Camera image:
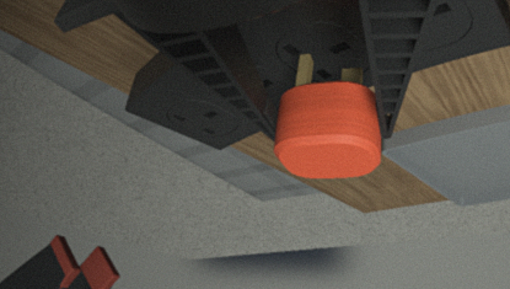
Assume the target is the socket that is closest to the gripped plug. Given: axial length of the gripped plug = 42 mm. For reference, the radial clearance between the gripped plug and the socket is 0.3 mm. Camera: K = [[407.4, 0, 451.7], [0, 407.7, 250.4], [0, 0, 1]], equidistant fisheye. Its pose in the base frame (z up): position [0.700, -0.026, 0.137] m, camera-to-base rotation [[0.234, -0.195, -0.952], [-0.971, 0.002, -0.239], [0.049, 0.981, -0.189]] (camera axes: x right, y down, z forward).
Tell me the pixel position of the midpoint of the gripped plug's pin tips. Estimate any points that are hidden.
(335, 71)
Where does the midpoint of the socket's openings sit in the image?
(324, 55)
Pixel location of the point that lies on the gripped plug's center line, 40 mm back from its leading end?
(328, 158)
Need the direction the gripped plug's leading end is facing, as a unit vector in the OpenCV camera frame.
[-0.04, -0.98, 0.17]
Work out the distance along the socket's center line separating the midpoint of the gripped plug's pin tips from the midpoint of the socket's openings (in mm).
7.8 mm
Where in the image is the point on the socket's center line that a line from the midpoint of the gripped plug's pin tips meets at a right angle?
(322, 69)
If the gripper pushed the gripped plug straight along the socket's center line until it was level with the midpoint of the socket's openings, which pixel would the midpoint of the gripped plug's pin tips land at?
(336, 57)
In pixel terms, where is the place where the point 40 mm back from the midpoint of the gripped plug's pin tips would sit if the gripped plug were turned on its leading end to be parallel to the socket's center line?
(327, 157)
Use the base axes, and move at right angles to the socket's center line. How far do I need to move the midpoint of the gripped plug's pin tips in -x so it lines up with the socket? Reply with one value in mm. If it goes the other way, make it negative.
-1.2
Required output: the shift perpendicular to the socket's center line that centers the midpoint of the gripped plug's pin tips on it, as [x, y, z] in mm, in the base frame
[1.2, 5.1, 0.0]
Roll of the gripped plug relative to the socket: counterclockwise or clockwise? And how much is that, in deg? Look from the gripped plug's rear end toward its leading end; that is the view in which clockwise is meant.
clockwise, 27 deg
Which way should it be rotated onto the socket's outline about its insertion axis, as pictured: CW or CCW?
CCW
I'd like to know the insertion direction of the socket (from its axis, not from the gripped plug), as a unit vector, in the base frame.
[0.00, 0.00, -1.00]
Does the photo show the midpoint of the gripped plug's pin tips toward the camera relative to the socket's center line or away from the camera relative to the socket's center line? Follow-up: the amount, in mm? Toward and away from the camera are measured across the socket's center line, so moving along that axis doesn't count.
away, 0.7 mm
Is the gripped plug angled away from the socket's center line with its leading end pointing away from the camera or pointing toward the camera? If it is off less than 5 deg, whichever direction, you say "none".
none
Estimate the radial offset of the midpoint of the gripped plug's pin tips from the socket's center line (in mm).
5.2 mm
